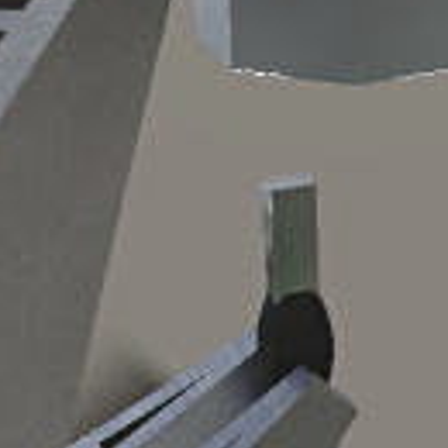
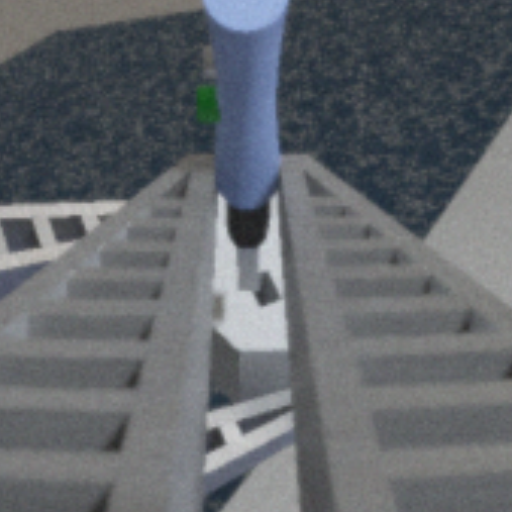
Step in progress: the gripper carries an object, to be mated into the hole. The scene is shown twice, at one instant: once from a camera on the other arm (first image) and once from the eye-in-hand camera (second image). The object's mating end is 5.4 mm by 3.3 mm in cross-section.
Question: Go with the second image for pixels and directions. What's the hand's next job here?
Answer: Twist the object 22° counterclockwise, as seen from its rear end. Move the object 2 mm right and 5 mm away from the camera. Then push it straight in.
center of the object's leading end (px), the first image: (289, 181)
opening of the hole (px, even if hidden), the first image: (318, 46)
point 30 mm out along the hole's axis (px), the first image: (324, 279)
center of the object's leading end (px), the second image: (248, 275)
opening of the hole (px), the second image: (263, 288)
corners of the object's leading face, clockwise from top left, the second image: (237, 260), (258, 260), (259, 291), (237, 291)
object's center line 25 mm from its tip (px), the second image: (247, 196)
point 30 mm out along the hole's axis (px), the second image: (265, 201)
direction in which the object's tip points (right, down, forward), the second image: [-0.01, 0.65, 0.76]
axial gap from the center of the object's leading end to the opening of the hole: 15 mm
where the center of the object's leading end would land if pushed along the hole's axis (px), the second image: (248, 314)
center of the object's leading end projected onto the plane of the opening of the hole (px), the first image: (285, 58)
